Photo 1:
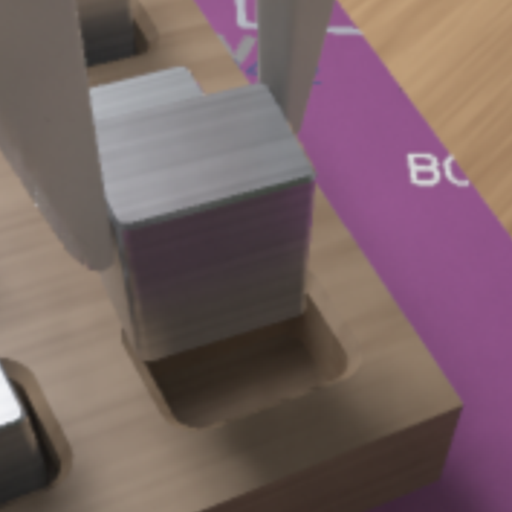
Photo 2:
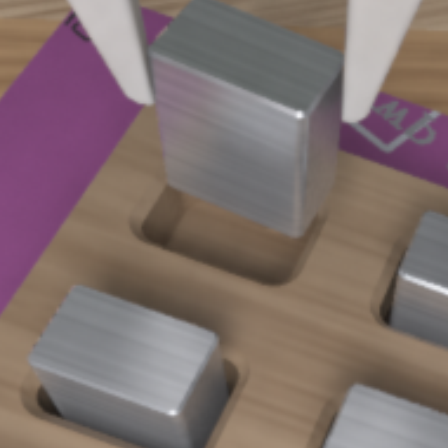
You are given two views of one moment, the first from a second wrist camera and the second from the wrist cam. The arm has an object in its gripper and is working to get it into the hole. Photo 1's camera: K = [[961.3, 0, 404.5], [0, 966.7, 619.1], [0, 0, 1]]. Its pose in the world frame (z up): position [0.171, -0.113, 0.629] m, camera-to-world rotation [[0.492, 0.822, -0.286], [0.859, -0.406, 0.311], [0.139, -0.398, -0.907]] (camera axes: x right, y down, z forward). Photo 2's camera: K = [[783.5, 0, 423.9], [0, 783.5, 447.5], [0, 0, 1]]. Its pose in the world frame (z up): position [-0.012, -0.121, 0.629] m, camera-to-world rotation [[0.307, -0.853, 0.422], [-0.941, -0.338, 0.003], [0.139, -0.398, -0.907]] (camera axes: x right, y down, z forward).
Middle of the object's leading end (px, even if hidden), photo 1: (204,295)
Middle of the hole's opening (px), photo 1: (243,343)
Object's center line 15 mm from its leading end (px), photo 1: (199,220)
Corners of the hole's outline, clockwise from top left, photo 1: (125,324), (298,267), (358,362), (183,427)
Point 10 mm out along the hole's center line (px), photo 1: (242,299)
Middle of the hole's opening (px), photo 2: (231,215)
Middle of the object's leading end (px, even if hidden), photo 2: (252,183)
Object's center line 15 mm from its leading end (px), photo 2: (251,115)
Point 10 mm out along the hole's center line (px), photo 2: (226,178)
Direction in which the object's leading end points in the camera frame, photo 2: [-0.17, 0.44, 0.88]
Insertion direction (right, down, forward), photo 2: [-0.14, 0.40, 0.91]
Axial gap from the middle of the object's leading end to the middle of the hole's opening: 0.0124 m
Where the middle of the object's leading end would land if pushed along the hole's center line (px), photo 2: (256,228)
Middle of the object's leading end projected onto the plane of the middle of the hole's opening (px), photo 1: (208,350)
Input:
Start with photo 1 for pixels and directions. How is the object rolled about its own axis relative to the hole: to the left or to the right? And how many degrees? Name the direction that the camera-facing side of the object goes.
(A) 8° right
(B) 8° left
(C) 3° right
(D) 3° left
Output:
D
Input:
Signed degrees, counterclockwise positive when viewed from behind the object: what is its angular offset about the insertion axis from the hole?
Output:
-3
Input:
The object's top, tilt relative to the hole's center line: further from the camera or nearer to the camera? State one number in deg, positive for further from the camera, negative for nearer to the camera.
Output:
-4
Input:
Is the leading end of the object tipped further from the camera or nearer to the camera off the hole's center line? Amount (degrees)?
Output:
4° further
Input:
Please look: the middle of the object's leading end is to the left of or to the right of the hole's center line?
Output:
Left
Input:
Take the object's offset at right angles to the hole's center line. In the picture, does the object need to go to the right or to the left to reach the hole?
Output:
It needs to go to the right.
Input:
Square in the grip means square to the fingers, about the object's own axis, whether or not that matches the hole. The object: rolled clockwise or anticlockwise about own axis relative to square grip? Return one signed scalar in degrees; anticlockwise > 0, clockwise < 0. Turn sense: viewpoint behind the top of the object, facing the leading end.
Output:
-23
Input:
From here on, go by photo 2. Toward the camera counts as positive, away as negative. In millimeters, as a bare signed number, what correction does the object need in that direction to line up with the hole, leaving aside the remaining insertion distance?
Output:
-3.5
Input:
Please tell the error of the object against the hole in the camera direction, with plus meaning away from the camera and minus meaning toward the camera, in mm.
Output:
-3.5 mm
